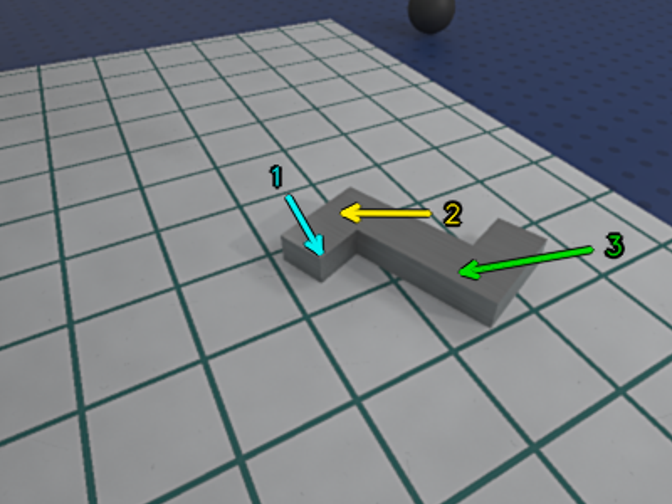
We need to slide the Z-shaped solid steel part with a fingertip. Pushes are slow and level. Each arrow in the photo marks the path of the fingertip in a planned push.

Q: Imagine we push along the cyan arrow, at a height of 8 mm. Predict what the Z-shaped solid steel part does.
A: It slides, and turns counterclockwise by about 15° (seen from above).
